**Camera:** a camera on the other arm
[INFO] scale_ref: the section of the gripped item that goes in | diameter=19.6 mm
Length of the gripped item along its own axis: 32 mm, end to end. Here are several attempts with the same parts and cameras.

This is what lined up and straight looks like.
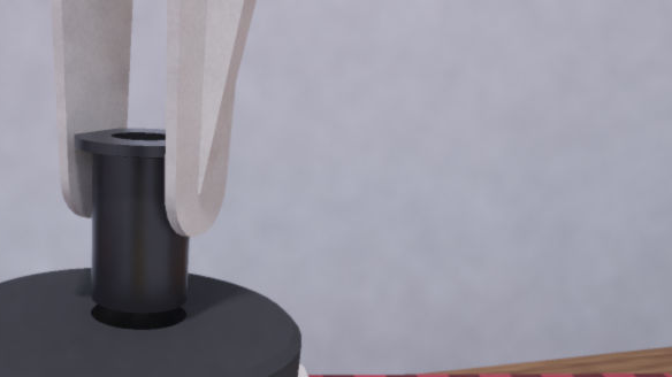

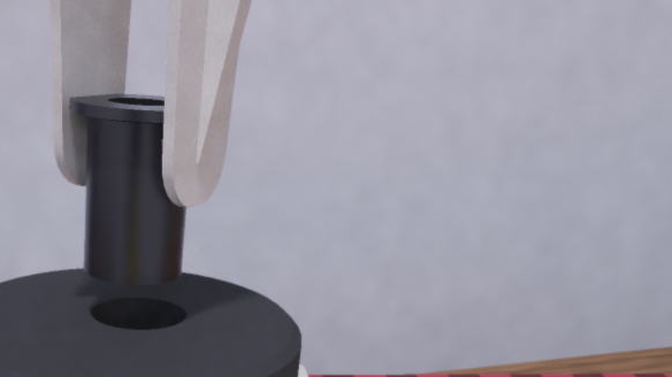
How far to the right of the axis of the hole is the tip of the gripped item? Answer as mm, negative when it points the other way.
-1.5

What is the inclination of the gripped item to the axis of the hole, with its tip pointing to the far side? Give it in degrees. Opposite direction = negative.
1
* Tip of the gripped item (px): (132, 269)
